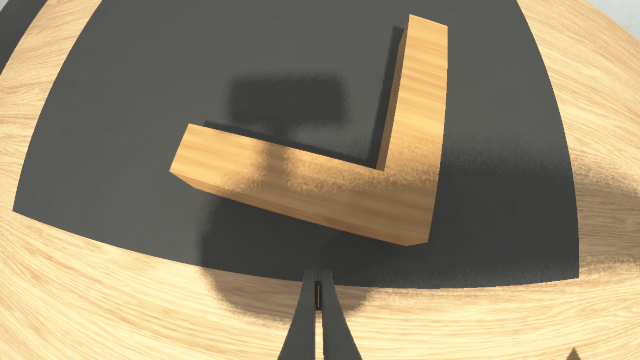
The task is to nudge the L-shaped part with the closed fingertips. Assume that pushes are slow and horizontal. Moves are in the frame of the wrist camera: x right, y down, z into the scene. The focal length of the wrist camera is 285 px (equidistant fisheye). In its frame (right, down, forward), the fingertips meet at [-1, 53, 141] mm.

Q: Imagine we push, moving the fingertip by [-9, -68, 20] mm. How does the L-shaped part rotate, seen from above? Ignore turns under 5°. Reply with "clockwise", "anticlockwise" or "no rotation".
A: clockwise
